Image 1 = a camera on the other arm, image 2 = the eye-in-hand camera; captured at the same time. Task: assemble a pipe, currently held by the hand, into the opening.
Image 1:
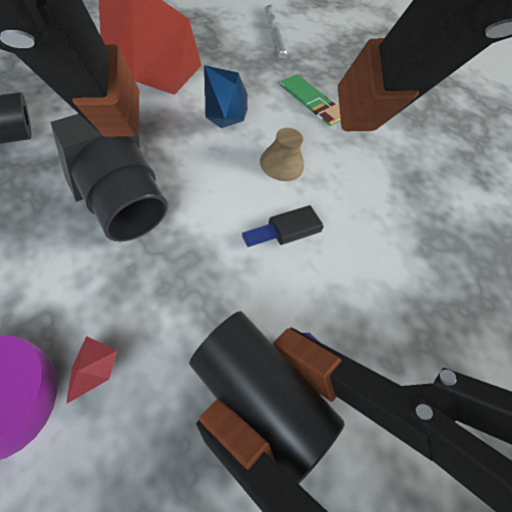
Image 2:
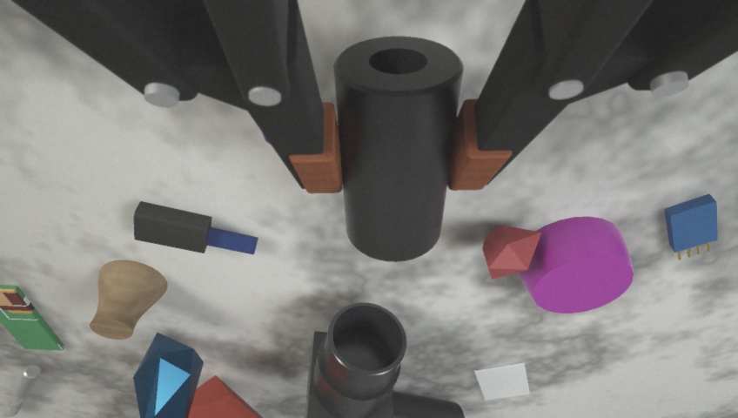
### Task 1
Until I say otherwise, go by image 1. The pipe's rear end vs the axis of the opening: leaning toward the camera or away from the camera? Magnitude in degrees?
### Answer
Away, 3°
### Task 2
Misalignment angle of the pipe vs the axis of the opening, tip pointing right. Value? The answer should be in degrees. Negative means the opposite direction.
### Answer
-11
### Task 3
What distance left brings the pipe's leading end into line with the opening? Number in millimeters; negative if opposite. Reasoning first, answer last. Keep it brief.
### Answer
Tip at (216, 338), opening at (137, 219)
Gap along the axis ≈ 66.2 mm
Pushed straight in, it lands at (146, 215)
Its miss has a component of 10.2 px right
Scale that way ≈ 2.13 px/mm
Offset = 10.2 / 2.13 = 4.8 mm
Final answer: +4.8
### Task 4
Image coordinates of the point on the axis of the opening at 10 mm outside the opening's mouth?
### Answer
(146, 235)
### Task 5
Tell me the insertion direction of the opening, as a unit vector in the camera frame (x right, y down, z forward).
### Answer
[-0.50, -0.66, 0.56]
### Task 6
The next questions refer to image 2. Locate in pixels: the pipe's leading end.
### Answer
(393, 225)
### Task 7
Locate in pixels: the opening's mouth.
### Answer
(368, 336)
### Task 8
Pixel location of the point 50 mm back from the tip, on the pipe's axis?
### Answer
(397, 70)
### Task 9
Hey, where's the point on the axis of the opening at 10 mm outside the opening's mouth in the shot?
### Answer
(372, 323)
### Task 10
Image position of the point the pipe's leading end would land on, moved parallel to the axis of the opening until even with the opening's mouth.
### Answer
(356, 335)
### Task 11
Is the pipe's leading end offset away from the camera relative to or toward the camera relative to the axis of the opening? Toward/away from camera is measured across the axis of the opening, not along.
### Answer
Toward
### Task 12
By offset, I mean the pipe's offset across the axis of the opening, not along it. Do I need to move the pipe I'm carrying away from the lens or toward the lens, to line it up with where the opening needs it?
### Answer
I need to move it away from the lens.
